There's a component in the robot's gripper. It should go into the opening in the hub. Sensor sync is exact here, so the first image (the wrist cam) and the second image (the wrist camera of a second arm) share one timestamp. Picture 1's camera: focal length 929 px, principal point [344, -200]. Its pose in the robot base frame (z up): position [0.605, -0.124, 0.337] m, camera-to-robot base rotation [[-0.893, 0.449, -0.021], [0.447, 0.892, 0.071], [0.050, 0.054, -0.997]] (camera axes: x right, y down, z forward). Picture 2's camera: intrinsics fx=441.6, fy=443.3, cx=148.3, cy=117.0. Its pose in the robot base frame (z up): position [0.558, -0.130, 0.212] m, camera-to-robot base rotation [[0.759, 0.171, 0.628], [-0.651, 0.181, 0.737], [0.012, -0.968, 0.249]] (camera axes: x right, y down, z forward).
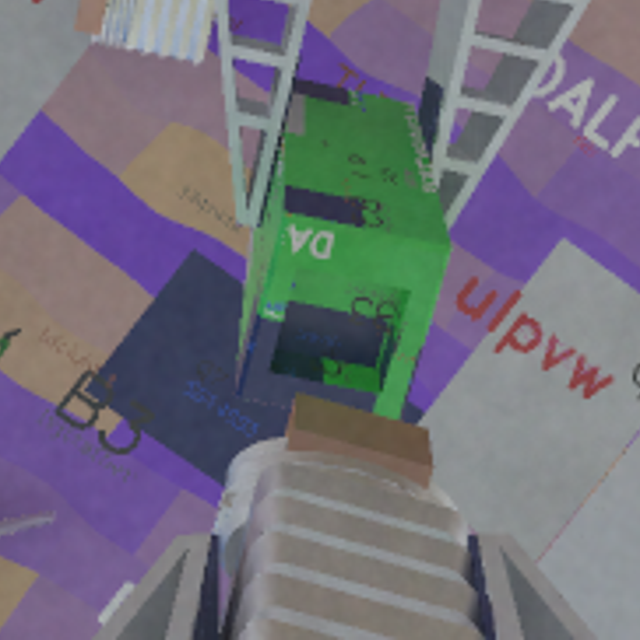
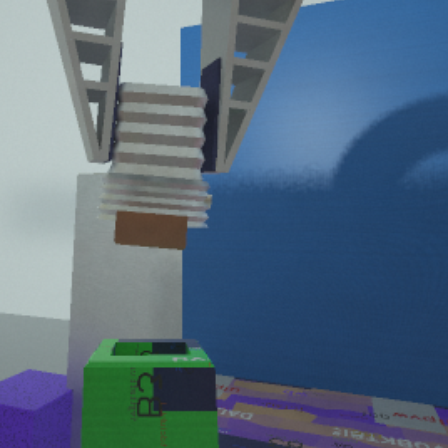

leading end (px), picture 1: [344, 473]
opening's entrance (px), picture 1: [339, 331]
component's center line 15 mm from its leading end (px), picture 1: [344, 553]
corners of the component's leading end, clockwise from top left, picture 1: [299, 392], [423, 427], [389, 554], [264, 519]
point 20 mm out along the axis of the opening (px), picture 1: [344, 423]
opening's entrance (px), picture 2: [150, 348]
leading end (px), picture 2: [150, 243]
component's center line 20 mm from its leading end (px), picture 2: [155, 174]
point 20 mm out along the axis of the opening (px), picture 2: [150, 269]
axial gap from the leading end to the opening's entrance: 27 mm
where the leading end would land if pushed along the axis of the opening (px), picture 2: [150, 347]
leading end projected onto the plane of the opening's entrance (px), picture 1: [336, 340]

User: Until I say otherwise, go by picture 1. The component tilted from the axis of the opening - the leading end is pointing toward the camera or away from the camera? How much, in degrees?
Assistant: 10° away

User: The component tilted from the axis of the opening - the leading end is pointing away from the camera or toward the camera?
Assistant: away

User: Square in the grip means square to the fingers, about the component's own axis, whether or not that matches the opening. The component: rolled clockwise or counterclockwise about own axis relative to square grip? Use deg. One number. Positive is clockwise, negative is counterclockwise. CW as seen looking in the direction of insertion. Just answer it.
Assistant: 16

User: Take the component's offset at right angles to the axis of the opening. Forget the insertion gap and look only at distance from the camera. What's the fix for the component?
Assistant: Move it toward the camera.

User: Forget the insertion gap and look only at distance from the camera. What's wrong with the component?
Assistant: Too far from the camera.

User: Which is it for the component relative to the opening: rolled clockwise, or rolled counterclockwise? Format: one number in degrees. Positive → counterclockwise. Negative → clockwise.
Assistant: -1
